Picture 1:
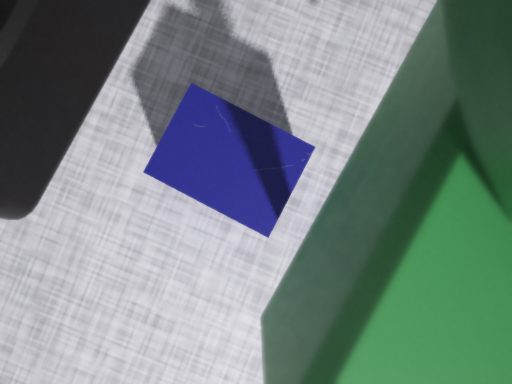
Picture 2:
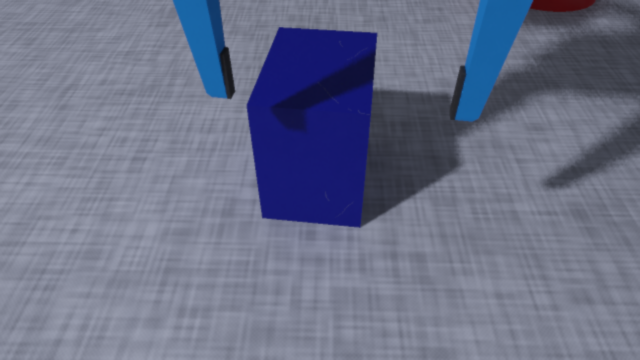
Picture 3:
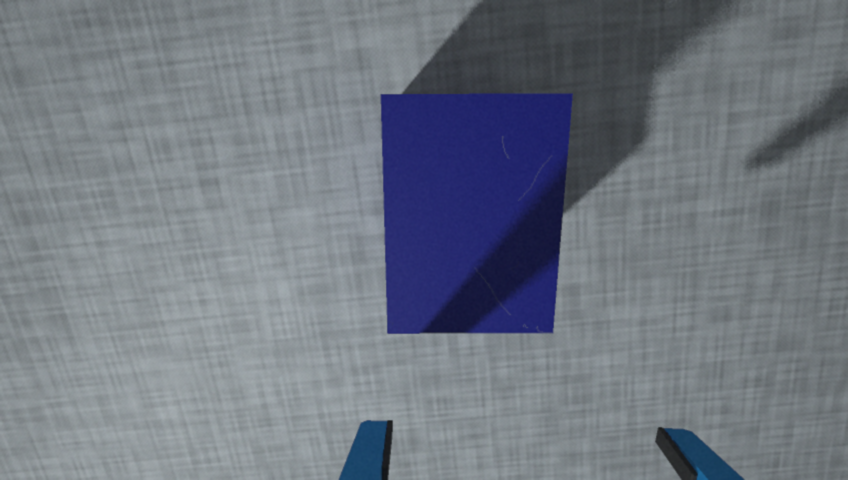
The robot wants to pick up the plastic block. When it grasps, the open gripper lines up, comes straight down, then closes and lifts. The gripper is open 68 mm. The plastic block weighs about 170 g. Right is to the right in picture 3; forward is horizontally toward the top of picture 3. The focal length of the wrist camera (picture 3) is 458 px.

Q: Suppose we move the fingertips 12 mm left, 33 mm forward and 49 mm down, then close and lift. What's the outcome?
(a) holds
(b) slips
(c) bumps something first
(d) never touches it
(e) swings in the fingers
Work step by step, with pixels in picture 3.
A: Open fingertips: (364, 247) and (563, 253)
Their height above the table: 32 mm
Way in: clear.
The fingers overlap it by 33 mm from their tips.
Width at the pads: 46 mm
Once gripped, the pads press on it head-on.
Weight: about 170 g
Center of mass: (463, 199), 18 mm horizontally from the middle of where it's gripped
The pads can hold that.
Answer: a

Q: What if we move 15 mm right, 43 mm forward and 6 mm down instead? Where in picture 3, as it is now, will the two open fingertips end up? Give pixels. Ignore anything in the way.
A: (452, 260) and (728, 268)

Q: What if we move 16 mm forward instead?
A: (391, 373) and (664, 380)

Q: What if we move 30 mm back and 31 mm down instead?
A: (400, 441) and (599, 446)

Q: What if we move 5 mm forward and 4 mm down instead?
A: (393, 401) and (651, 408)

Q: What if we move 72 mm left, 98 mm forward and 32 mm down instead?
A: (121, 32) and (377, 40)

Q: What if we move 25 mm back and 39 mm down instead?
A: (401, 412) and (592, 417)

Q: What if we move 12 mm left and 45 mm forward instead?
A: (335, 260) and (629, 269)
